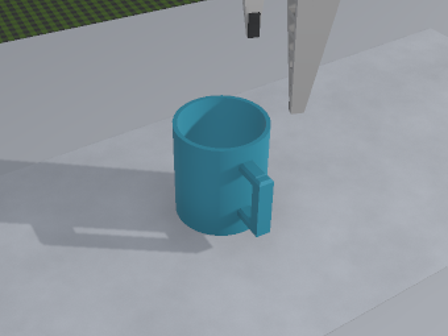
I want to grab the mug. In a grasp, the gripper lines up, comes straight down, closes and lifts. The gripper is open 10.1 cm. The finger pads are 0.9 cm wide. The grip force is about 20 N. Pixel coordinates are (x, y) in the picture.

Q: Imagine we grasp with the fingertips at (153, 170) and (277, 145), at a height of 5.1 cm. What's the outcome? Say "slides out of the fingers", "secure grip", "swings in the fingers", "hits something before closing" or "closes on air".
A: secure grip
